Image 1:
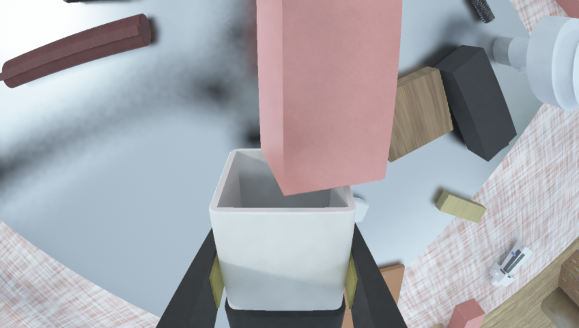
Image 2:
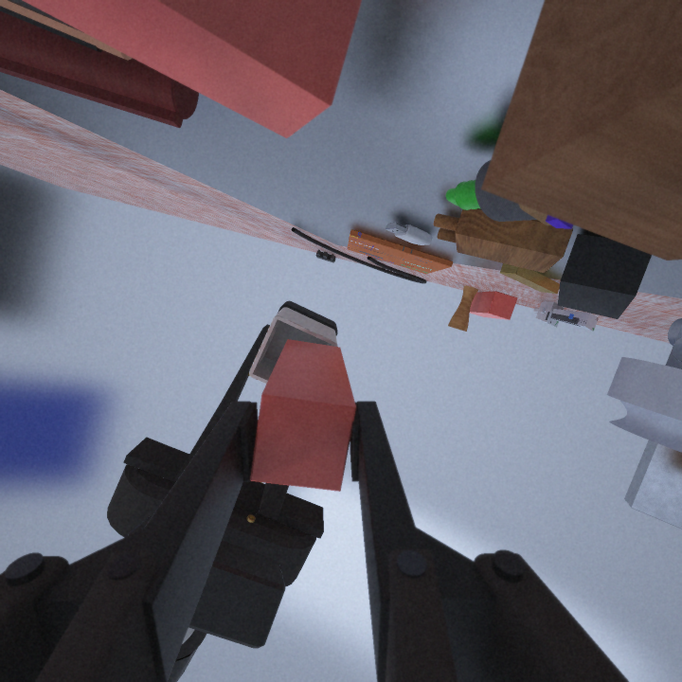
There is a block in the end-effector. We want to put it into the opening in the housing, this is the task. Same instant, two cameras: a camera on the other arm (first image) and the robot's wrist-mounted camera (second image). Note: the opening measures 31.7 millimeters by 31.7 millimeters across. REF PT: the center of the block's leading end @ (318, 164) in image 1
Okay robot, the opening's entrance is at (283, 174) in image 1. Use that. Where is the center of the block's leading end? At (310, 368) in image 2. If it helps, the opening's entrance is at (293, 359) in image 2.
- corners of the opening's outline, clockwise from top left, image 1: (236, 150), (333, 150), (348, 207), (216, 207)
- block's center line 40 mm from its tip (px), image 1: (322, 14)
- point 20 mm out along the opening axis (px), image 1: (282, 105)
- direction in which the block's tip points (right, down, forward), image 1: [0.00, 0.89, 0.45]
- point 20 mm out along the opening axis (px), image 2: (289, 370)
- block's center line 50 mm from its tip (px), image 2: (306, 402)
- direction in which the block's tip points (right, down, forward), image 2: [-0.06, -0.19, 0.98]
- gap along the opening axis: 3.0 mm
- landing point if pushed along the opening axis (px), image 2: (310, 366)
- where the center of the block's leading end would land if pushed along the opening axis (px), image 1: (317, 174)
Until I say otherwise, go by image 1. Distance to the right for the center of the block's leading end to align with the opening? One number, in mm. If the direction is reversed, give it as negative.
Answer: -9.6
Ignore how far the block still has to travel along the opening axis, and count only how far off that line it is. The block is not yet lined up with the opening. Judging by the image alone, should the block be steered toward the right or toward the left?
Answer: Toward the left
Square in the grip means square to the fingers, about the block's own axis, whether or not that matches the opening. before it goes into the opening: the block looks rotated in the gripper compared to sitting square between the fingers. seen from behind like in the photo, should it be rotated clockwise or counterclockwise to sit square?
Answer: counterclockwise
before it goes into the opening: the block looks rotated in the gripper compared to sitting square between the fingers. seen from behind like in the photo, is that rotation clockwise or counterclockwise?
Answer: clockwise
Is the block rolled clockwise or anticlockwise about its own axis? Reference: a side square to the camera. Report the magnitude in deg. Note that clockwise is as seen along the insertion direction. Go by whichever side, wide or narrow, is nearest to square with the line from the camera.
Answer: anticlockwise, 22°
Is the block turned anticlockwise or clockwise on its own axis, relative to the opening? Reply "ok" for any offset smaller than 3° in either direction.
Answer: anticlockwise
